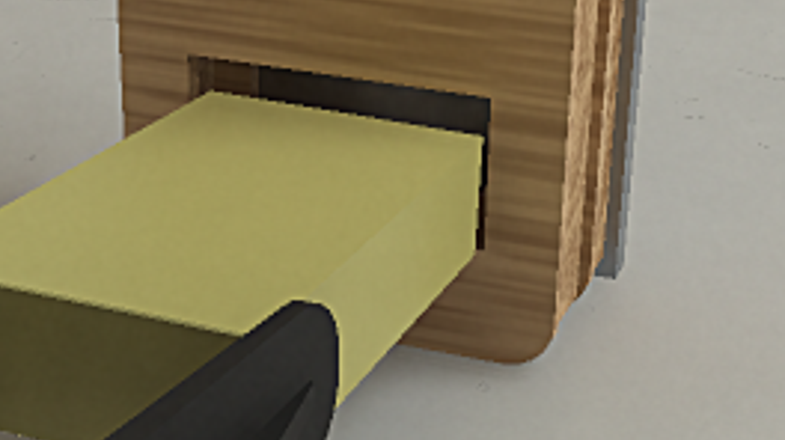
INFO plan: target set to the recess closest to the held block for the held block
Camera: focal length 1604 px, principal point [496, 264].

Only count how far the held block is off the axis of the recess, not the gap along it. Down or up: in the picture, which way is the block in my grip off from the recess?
down

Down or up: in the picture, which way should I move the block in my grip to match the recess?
up

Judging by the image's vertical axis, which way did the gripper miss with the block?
Down

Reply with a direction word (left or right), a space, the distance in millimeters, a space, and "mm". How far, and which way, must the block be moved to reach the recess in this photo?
left 3.4 mm

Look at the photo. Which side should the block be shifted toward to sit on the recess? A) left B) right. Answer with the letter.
A

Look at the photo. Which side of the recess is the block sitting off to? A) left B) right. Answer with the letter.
B
